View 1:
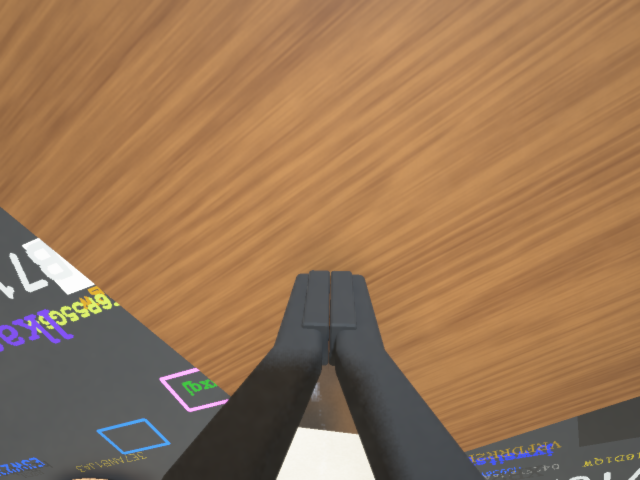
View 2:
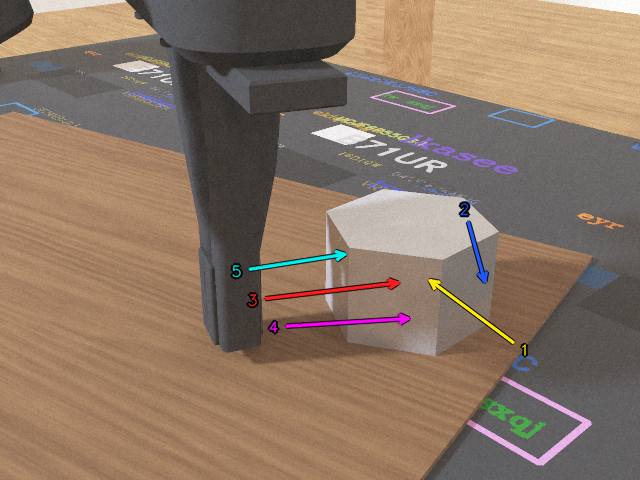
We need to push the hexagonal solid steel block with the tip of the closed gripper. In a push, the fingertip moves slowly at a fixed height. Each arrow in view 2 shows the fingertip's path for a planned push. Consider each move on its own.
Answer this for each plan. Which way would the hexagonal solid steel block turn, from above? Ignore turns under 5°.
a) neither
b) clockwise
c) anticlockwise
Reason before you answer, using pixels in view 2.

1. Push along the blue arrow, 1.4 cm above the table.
Center of mass: (407, 267)
Path: (468, 222) to (484, 281)
Looking along the push, its line passes 2.2 cm left of the center of mass.
Pushing on the left turns it clockwise.
Answer: b

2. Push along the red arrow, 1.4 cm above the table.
Center of mass: (407, 267)
Path: (266, 298) to (397, 282)
Looking along the push, its line passes 0.6 cm right of the center of mass.
Pushing on the right turns it counterclockwise.
Answer: c
